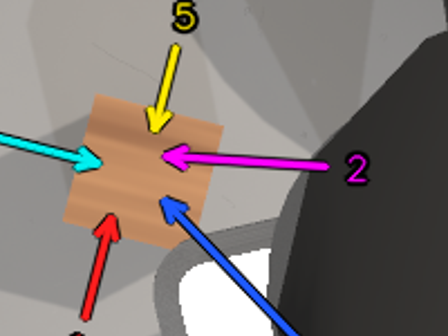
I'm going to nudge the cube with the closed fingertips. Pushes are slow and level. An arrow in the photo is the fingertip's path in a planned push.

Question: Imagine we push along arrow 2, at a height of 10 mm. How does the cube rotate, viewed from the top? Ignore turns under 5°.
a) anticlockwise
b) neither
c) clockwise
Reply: a
